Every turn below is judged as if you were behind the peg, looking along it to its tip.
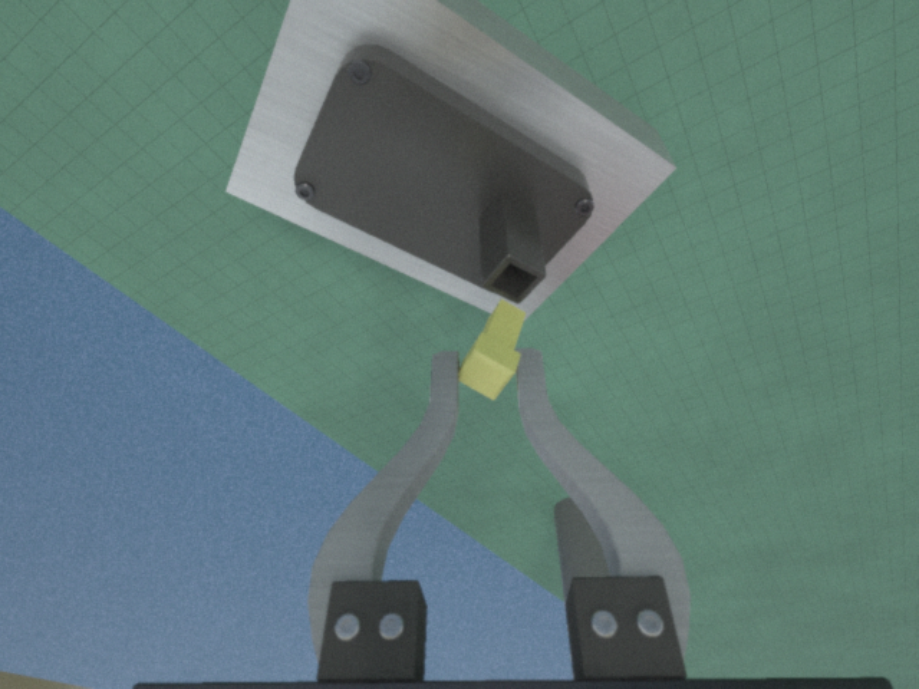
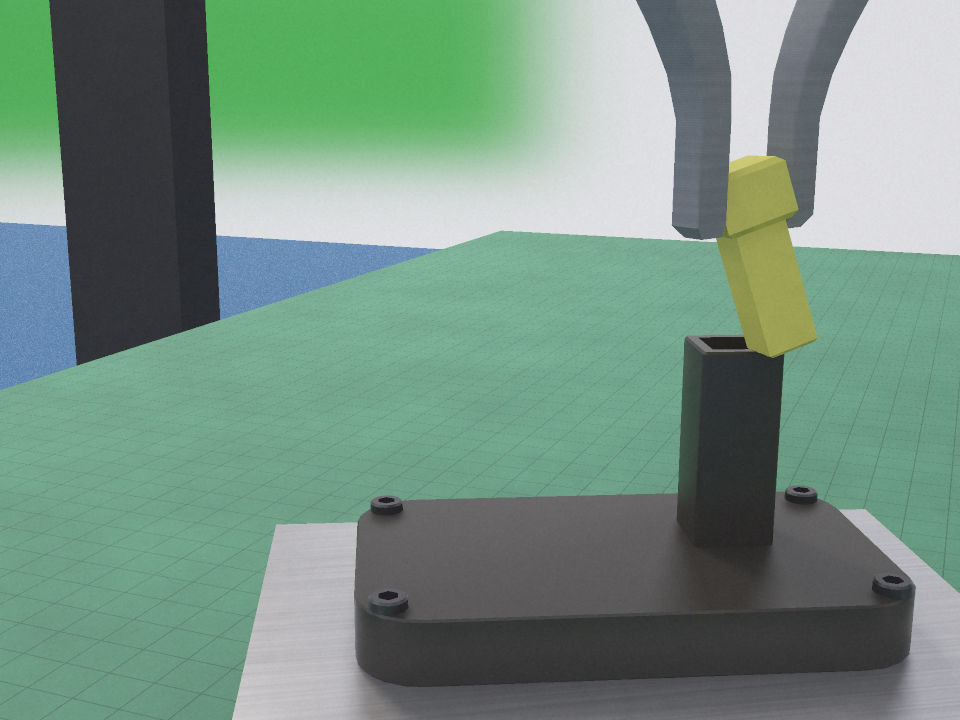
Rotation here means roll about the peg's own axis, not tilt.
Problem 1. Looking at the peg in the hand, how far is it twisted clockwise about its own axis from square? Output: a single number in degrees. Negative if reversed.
28.8
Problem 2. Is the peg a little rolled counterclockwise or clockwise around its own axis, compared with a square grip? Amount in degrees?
28.8 deg clockwise
